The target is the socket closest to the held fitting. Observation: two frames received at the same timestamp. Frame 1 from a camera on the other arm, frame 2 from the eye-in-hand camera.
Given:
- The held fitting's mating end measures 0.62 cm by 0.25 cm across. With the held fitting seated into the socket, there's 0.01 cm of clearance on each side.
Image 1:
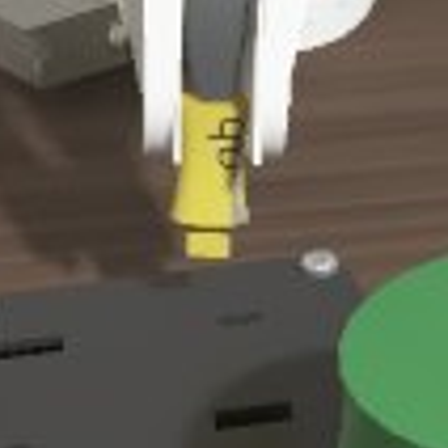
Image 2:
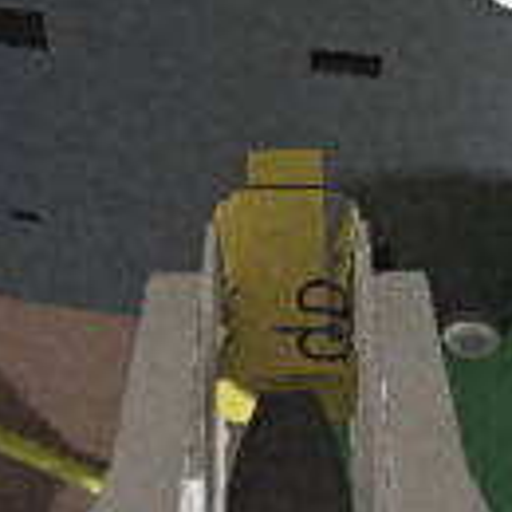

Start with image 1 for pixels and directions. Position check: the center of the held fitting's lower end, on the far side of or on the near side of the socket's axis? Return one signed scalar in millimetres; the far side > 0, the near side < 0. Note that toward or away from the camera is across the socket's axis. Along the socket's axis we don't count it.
-0.1

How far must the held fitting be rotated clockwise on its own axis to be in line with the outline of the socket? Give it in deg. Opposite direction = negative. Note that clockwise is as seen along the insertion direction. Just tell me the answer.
0

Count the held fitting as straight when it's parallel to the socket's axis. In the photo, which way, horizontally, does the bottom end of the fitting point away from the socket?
Left

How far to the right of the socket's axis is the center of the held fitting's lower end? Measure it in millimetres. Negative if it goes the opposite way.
-3.2
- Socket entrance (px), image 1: (239, 319)
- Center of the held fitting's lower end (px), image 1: (208, 253)
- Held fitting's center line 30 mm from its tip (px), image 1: (214, 55)
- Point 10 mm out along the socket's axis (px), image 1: (230, 262)
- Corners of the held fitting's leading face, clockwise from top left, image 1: (186, 248), (228, 249), (229, 257), (187, 256)
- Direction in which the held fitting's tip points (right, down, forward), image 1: [-0.10, 0.82, 0.56]
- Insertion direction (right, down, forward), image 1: [0.06, 0.80, 0.60]
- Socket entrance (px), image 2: (344, 63)
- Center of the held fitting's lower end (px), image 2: (286, 160)
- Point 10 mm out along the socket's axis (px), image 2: (328, 146)
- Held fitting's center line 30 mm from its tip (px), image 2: (288, 474)
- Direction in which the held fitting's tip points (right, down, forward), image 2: [0.00, -0.66, 0.75]
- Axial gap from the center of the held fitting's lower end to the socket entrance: 12.1 mm
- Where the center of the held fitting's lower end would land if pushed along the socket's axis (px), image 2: (308, 60)
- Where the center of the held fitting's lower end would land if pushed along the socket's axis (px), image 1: (218, 322)
